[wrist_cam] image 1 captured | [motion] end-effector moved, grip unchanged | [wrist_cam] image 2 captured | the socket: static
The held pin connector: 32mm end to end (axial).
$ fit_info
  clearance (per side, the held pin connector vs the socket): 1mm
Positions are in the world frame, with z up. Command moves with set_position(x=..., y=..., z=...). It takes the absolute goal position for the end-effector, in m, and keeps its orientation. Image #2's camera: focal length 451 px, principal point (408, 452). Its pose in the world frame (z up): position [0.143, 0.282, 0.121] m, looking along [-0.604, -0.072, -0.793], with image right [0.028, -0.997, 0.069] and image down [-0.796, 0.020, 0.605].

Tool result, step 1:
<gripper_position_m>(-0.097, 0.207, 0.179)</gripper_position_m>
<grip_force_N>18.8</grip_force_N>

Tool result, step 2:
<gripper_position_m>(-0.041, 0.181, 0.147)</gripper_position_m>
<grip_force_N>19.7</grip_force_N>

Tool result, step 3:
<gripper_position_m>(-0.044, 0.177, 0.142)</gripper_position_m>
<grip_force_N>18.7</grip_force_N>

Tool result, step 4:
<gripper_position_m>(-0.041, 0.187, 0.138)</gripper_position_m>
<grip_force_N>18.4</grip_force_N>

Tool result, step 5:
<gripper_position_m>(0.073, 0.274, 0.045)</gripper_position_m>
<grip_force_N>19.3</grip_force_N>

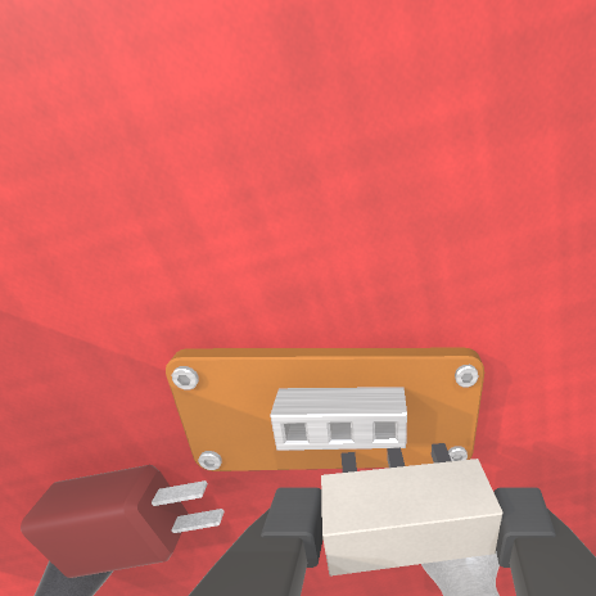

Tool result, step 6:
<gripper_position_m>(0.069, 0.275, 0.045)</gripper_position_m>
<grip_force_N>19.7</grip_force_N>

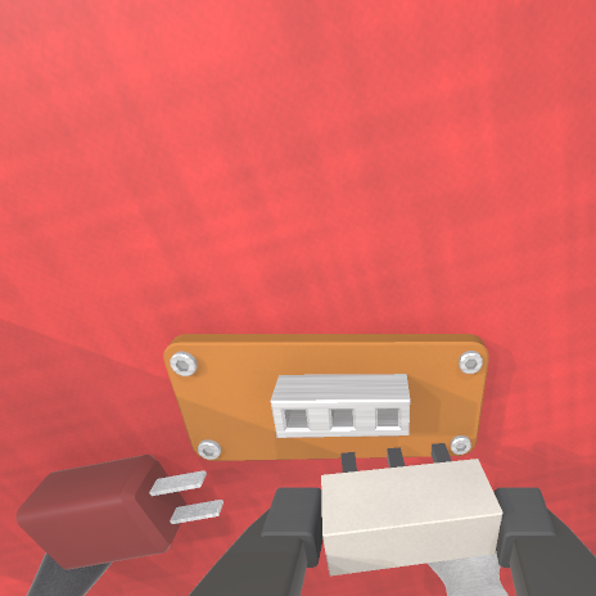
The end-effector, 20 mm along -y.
set_position(x=0.069, y=0.255, z=0.045)

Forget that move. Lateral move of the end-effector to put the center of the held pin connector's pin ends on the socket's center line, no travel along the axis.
set_position(x=0.077, y=0.288, z=0.045)

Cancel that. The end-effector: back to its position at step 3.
set_position(x=-0.044, y=0.177, z=0.142)
